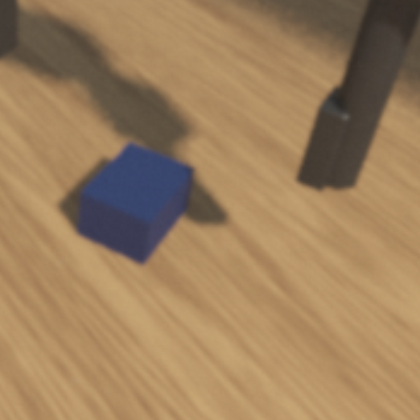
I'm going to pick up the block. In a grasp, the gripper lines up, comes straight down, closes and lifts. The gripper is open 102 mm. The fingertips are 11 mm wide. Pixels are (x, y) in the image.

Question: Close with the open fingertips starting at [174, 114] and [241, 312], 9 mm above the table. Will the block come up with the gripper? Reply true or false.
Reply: false
